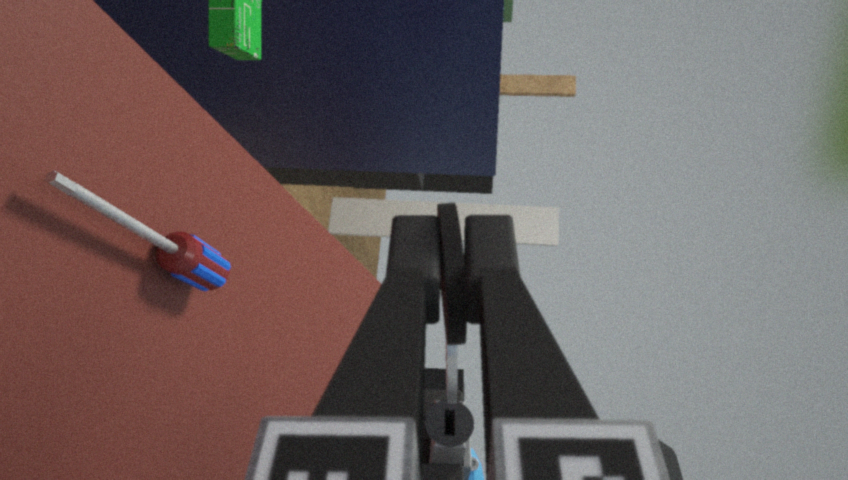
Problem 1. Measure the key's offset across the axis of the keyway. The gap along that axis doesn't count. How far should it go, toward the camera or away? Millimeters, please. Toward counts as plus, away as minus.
+1.7 mm
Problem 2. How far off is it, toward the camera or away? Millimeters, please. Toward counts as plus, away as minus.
-1.7 mm
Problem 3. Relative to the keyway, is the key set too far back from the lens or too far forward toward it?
Too far back from the lens, 1.7 mm.
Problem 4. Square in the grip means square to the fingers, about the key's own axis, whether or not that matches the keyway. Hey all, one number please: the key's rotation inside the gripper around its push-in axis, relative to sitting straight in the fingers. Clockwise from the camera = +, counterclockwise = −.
-5.1°
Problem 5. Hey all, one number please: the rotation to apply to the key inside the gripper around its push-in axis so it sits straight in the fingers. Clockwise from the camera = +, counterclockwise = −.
5.1°
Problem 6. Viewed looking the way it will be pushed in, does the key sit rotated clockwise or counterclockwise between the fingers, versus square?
counterclockwise
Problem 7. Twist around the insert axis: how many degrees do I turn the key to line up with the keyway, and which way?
5.1°, clockwise
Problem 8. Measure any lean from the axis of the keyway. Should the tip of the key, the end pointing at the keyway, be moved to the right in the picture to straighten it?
No
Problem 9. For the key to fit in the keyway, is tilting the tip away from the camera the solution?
Yes
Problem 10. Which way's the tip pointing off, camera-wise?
Toward the camera.
